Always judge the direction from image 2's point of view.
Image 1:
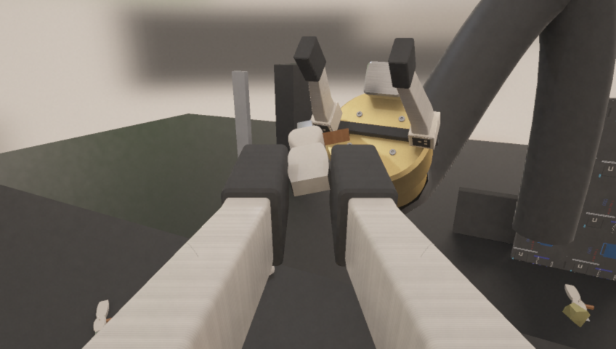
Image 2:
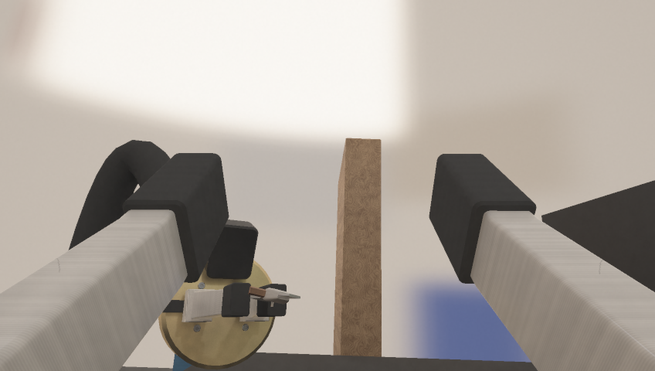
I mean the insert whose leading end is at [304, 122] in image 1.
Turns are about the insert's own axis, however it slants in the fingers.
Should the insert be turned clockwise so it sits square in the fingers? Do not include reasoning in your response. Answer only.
No
